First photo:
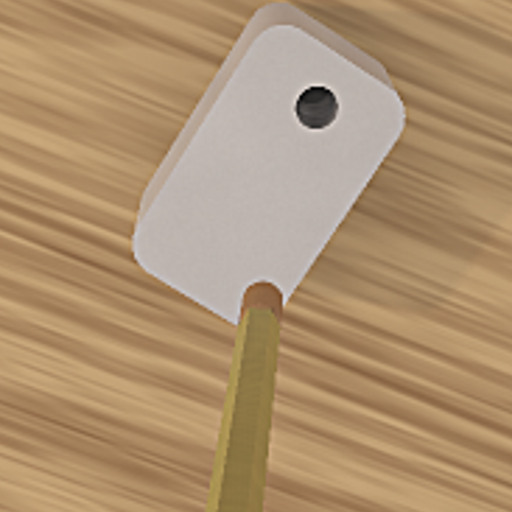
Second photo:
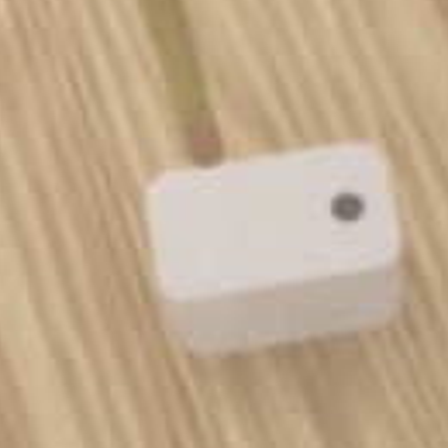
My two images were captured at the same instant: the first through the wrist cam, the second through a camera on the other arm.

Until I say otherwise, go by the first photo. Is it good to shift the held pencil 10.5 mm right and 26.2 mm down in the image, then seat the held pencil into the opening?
No. That move goes the wrong way. Swing the held pencil's rear end 3.4 degrees right, pivoting on its leading end. Move the held pencil 10.5 mm right and 26.2 mm up in the image. Then slide it straight in.

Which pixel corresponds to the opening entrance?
(316,107)

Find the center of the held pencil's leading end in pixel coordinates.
(263,299)

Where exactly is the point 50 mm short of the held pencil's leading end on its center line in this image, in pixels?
(248,404)

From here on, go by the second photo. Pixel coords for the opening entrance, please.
(347,207)

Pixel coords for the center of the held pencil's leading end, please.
(207,156)

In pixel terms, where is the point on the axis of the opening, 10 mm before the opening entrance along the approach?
(346,184)

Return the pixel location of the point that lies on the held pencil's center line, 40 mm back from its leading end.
(164,16)

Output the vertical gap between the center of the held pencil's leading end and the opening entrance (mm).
37.2 mm

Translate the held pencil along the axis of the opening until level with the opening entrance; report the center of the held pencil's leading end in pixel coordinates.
(231,246)

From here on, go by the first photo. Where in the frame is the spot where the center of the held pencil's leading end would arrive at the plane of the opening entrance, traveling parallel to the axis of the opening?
(259,240)

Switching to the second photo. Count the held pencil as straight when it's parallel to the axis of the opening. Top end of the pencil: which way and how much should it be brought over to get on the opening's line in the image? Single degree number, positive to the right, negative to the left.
1.9°
